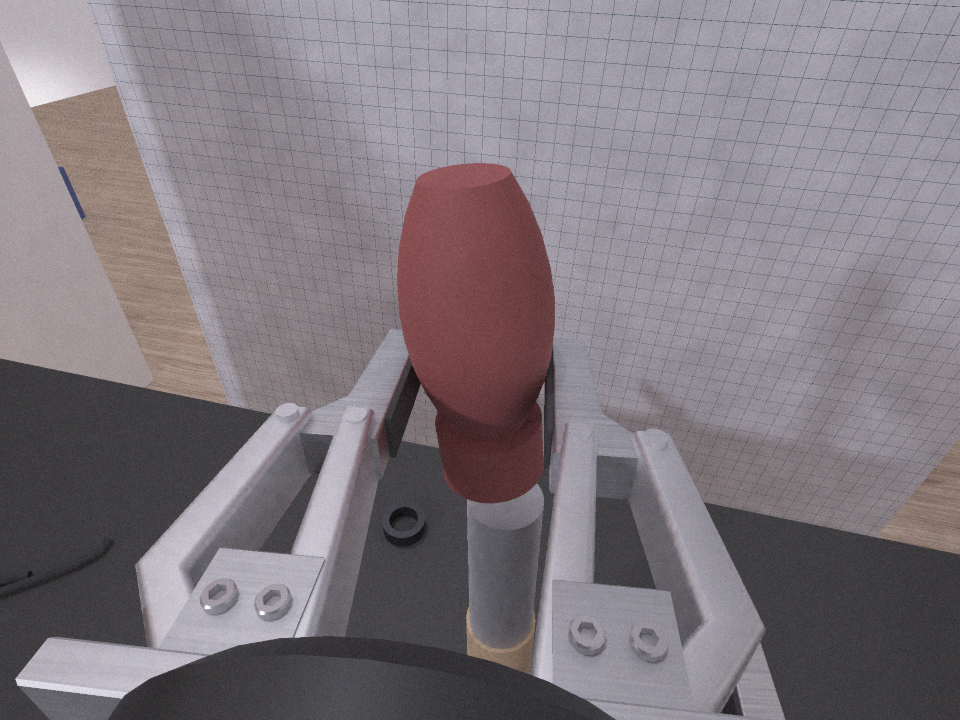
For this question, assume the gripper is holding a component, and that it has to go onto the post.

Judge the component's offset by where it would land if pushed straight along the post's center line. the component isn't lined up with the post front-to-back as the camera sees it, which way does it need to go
back, away from the camera
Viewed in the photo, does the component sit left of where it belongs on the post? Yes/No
Yes
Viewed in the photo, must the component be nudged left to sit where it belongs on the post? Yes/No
No
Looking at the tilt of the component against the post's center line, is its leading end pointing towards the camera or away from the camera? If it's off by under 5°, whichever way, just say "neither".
neither
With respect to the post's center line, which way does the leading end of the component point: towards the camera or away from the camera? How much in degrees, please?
1° towards
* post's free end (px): (505, 498)
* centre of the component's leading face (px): (493, 465)
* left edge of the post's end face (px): (467, 496)
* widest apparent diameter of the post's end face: 77 px
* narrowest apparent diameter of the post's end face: 60 px
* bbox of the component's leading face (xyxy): [443, 431, 542, 503]
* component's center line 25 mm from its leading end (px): (486, 398)
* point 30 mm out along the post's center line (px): (508, 426)
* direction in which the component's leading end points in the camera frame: [0.09, 0.84, 0.54]
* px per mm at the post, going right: 3.2
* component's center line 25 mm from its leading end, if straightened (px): (494, 398)
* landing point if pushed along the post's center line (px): (492, 501)
